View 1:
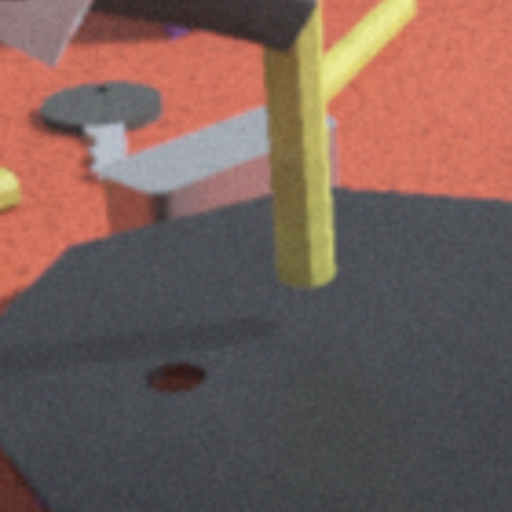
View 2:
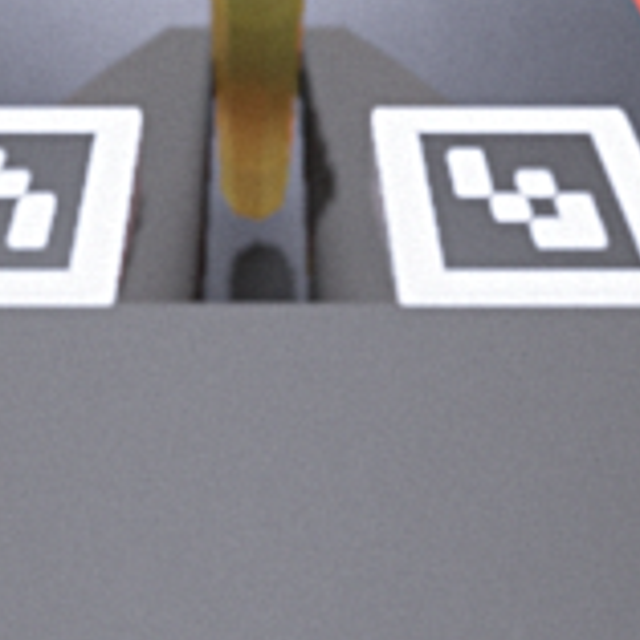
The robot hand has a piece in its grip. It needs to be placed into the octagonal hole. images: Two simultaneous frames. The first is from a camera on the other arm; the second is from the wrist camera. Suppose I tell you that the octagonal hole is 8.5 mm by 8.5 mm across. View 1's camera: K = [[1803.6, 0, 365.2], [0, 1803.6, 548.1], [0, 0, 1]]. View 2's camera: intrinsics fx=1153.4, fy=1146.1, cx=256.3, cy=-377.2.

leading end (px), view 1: (306, 276)
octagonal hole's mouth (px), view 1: (175, 377)
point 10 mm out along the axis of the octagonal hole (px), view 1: (168, 311)
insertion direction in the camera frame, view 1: [0.04, 0.83, 0.55]
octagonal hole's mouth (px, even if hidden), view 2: (371, 388)
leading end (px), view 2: (255, 185)
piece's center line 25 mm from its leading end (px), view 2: (256, 116)
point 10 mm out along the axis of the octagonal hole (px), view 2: (379, 375)
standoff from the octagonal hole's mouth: 7 mm
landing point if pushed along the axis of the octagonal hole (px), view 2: (254, 201)
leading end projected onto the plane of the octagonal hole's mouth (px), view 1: (308, 322)
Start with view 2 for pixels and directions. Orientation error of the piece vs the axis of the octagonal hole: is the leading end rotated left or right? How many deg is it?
0°
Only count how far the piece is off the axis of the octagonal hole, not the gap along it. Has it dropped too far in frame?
No
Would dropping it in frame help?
Yes
